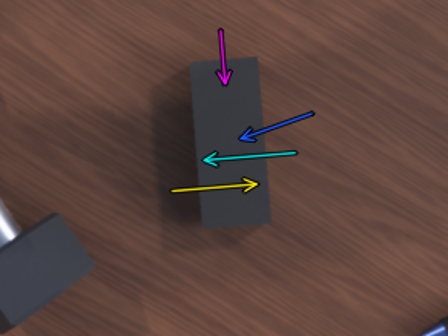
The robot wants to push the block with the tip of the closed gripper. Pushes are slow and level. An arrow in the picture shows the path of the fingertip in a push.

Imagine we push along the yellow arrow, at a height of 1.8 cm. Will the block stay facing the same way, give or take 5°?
No.
